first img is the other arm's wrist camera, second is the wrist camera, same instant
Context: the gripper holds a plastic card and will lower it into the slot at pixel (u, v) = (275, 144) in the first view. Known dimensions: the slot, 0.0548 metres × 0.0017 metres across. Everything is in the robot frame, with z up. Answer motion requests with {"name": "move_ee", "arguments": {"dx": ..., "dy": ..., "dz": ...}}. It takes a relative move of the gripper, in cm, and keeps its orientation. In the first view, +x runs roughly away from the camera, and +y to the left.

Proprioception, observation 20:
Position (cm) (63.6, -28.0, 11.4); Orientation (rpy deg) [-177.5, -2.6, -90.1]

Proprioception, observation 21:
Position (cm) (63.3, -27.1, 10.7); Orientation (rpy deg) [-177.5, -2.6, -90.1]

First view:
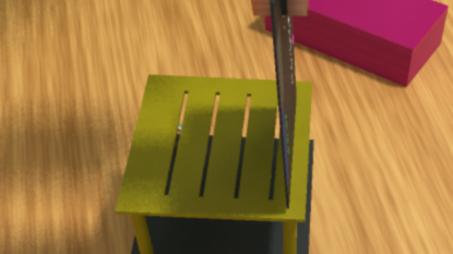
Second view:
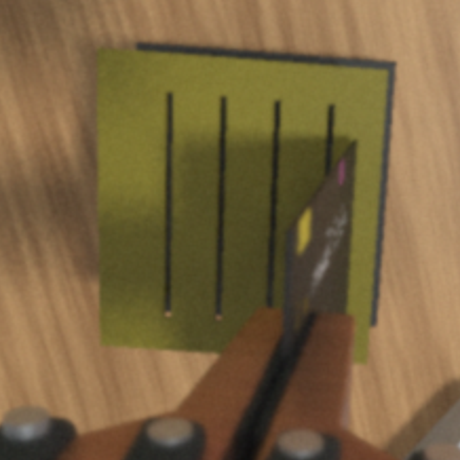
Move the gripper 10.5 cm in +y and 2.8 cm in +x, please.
{"name": "move_ee", "arguments": {"dx": 2.8, "dy": 10.5, "dz": 0.0}}

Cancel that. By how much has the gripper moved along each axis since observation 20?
(-0.3, 0.9, -0.7)

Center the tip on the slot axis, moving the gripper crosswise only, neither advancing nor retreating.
{"name": "move_ee", "arguments": {"dx": 0.6, "dy": 0.6, "dz": 0.0}}
